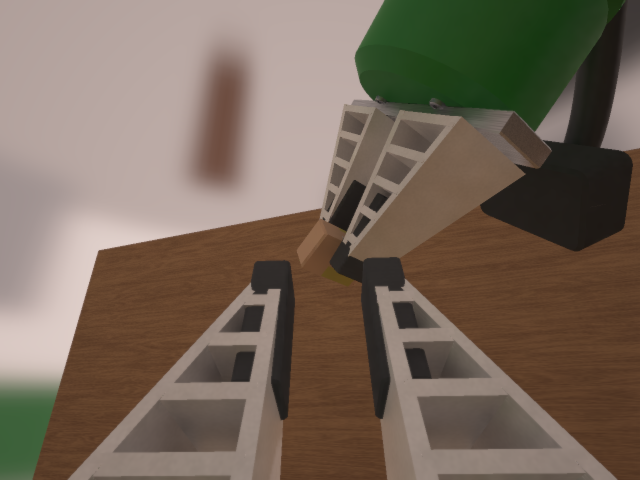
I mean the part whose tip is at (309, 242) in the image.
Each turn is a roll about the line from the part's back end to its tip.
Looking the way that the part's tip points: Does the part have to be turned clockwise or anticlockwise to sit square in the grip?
clockwise

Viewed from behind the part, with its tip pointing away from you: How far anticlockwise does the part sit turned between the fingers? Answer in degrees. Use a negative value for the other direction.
12

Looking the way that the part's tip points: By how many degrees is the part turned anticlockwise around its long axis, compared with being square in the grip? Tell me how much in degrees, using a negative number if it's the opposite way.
12
